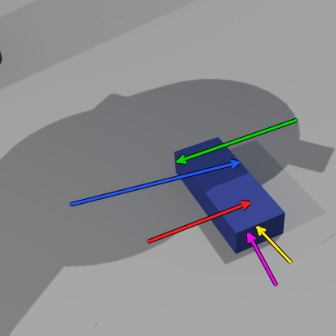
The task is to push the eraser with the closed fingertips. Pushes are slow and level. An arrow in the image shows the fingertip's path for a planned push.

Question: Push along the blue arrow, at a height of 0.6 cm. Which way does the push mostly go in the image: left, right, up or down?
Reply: right

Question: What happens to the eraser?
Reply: It slides, and turns clockwise by about 55° (seen from above).
